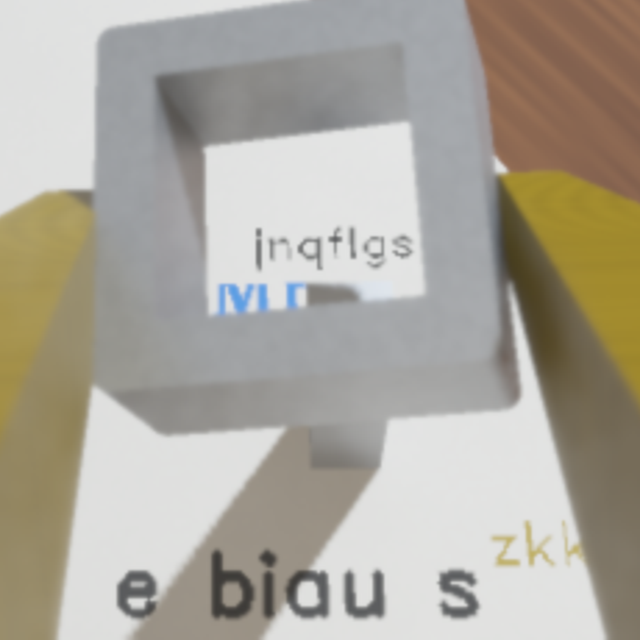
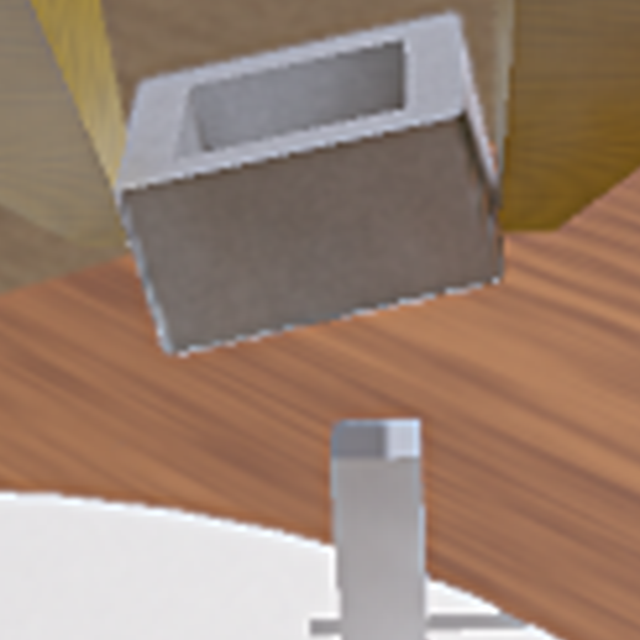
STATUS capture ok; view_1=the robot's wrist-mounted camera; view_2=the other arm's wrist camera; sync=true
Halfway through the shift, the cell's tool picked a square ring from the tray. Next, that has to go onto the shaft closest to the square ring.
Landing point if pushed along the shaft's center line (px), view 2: [347, 431]
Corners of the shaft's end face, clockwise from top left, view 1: [305, 282], [392, 281], [397, 367], [308, 369]
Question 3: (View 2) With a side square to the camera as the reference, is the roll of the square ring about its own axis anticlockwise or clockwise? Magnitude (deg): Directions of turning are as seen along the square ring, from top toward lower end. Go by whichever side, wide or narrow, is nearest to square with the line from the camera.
Clockwise, 6°
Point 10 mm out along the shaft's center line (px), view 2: [369, 312]
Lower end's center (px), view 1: [322, 243]
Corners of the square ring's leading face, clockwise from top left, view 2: [186, 232], [494, 164], [508, 282], [162, 360]
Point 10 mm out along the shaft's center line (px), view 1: [353, 282]
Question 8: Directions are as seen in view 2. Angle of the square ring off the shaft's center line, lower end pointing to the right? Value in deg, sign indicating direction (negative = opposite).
12
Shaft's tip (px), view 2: [375, 438]
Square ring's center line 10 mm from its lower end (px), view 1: [289, 190]
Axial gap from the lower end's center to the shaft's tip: 0.014 m
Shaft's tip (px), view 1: [350, 324]
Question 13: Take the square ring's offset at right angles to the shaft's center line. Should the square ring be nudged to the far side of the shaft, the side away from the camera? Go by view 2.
No
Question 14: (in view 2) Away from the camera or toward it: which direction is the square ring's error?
Away from the camera.
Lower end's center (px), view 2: [338, 256]
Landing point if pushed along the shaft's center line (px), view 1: [321, 305]
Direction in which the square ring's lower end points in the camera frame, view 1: [0.28, 0.47, 0.84]
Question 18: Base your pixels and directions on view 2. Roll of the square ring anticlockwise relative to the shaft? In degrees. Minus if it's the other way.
1
